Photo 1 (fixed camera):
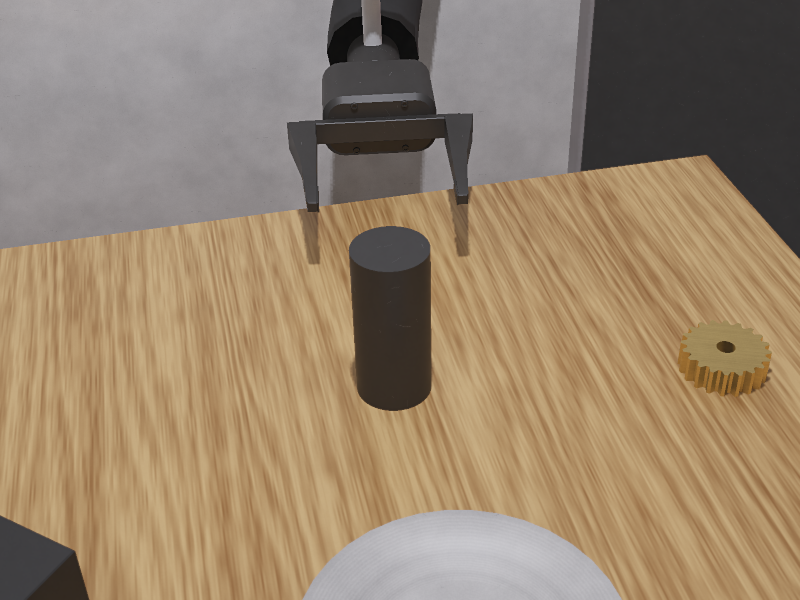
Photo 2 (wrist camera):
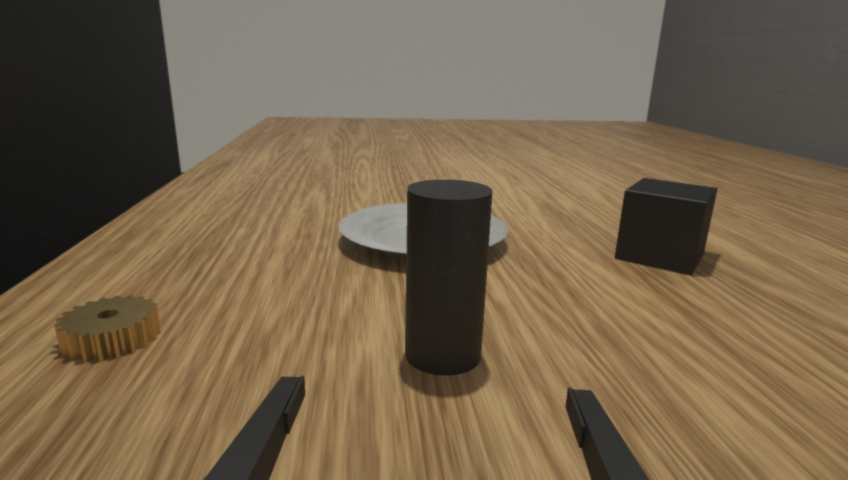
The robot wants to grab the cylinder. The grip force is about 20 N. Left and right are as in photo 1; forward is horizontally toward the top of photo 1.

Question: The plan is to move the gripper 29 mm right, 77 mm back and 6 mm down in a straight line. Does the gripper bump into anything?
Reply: No
